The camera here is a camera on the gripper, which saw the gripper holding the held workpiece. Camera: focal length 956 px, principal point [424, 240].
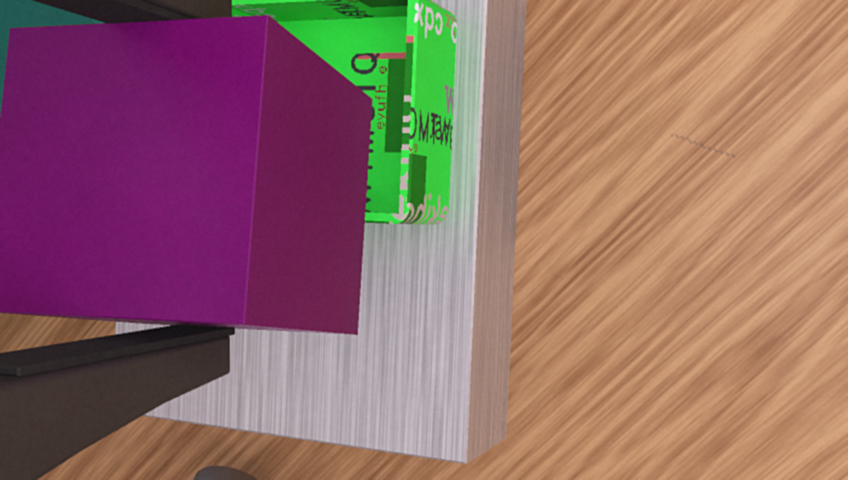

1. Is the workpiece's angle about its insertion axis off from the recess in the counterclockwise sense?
Yes.

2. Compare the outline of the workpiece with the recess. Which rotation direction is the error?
Counterclockwise

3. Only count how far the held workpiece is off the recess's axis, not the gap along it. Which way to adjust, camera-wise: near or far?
Far.

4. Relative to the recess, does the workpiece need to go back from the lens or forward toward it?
Back from the lens, 5.1 mm.

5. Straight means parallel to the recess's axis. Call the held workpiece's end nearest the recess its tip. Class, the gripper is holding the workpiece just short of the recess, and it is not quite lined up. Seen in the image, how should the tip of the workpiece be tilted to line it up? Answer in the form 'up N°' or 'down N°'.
up 9°

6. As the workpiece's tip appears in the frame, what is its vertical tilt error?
Tip tilted down

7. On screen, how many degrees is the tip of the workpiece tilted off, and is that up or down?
9°, down

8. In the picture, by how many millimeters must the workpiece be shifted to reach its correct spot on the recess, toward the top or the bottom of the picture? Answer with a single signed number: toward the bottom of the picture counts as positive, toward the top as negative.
-18.1 mm

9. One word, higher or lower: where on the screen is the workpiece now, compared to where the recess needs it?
lower

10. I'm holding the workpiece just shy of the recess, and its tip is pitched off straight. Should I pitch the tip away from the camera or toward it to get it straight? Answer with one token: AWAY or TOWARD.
TOWARD

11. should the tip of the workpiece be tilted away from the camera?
no

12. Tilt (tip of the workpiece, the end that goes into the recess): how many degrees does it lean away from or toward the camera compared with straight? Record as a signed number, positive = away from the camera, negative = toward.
5°
